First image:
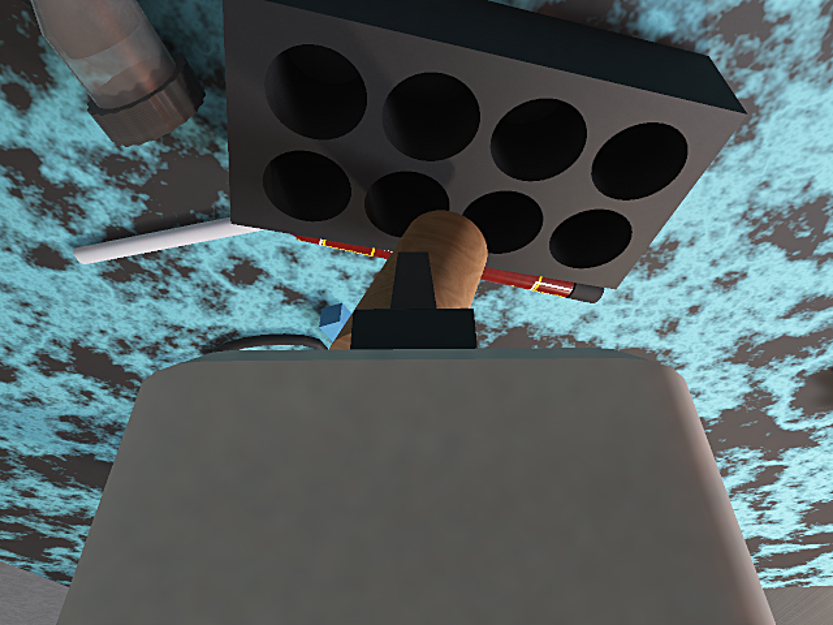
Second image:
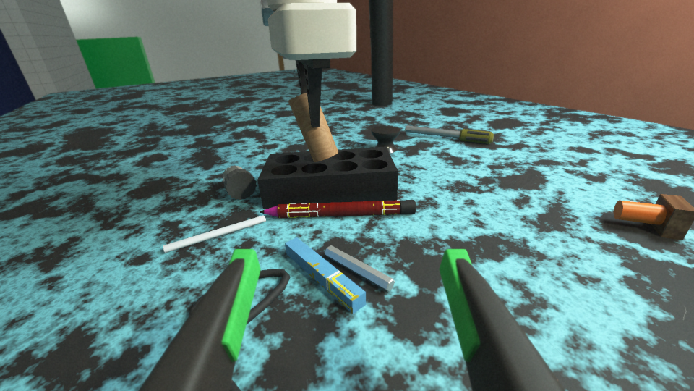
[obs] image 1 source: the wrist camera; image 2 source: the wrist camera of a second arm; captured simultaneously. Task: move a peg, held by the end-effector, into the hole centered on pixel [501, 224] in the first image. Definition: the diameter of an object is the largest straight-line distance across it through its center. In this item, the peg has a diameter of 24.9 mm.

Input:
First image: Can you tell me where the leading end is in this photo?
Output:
[444, 250]
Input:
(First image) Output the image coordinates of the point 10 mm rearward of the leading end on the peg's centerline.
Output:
[436, 267]
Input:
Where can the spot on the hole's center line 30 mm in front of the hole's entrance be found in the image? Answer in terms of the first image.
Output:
[510, 298]
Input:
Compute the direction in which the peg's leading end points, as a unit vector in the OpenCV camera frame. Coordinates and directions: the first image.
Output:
[0.27, -0.55, 0.79]
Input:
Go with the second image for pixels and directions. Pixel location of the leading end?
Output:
[326, 156]
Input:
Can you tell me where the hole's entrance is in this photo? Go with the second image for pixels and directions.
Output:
[344, 166]
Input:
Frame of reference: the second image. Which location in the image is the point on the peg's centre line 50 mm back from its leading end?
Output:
[304, 105]
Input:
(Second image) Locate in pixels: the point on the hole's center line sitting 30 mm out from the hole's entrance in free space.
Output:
[343, 135]
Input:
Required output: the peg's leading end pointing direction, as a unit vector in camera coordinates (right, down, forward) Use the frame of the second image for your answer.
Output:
[0.36, 0.89, 0.27]
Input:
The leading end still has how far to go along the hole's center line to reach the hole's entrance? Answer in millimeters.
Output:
11.9 mm
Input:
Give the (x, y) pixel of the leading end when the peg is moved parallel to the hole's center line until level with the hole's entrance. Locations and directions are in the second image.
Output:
[327, 168]
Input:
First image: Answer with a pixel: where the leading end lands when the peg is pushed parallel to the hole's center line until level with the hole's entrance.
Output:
[443, 222]
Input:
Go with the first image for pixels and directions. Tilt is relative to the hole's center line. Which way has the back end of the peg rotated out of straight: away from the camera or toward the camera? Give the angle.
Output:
Toward the camera, 17°
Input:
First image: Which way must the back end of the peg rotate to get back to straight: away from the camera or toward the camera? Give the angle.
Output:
Away from the camera, 17°
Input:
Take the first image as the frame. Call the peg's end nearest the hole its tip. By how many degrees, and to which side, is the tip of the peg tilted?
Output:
13° to the right
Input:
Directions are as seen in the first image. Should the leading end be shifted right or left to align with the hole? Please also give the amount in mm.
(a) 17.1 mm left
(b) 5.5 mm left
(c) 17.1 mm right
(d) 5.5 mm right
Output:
c
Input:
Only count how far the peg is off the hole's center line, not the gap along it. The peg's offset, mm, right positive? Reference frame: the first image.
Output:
-17.1 mm
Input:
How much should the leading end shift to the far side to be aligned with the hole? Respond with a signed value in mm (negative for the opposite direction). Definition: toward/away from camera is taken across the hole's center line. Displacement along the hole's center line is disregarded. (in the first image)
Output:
2.7
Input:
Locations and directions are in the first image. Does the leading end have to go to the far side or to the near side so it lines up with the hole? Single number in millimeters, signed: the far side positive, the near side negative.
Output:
2.7
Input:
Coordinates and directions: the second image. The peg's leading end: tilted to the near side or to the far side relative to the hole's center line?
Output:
Near side
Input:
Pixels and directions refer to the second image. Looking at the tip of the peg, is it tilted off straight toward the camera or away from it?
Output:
Toward
